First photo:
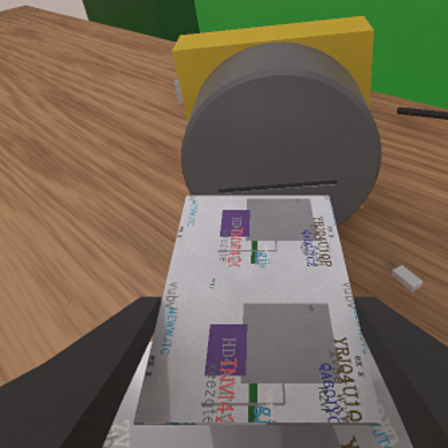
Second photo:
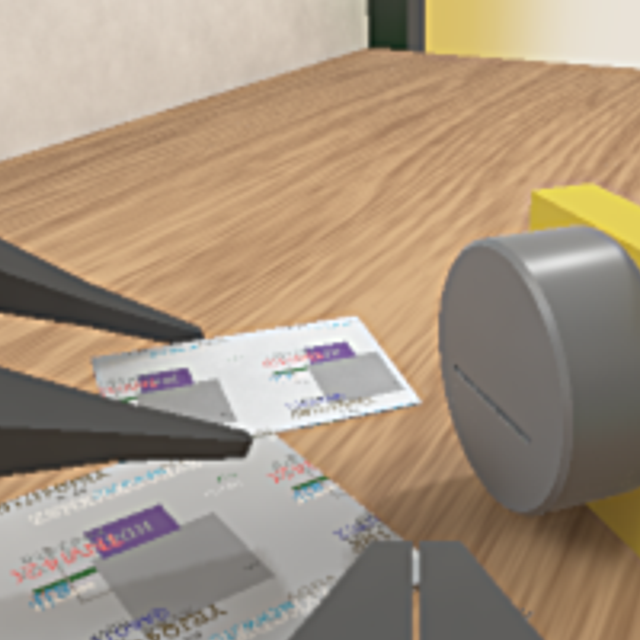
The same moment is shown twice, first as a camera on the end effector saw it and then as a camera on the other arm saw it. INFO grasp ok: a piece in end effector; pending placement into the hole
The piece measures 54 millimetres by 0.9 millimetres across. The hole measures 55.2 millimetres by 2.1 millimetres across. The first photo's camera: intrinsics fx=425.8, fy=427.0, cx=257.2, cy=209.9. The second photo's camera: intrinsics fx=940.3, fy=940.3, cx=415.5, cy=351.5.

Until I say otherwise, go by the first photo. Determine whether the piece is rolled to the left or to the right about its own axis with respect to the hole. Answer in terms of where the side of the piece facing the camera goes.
Right
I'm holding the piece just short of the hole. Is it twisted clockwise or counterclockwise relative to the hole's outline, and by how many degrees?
Clockwise, 6 degrees.
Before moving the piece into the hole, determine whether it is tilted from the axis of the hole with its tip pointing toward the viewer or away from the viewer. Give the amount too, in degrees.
Away, 1°
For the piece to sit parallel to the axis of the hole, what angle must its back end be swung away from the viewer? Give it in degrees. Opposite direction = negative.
1
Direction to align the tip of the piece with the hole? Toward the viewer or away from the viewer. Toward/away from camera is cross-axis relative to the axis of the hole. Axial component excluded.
Away
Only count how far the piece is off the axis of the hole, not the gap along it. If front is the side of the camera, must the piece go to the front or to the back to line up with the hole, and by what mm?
To the back, 18.5 mm.
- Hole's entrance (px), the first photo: (277, 186)
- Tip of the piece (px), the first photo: (257, 196)
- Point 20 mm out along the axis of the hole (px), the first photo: (278, 213)
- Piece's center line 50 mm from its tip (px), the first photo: (257, 297)
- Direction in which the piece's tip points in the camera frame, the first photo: [0.00, -0.60, 0.80]
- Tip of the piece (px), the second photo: (387, 357)
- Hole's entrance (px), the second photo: (488, 401)
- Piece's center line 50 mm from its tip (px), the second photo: (229, 384)
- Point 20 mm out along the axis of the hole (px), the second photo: (433, 412)
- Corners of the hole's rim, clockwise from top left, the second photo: (454, 363), (529, 438), (529, 444), (453, 369)
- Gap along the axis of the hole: 33.2 mm
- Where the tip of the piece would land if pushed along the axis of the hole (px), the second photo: (481, 340)
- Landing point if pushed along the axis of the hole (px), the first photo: (258, 152)
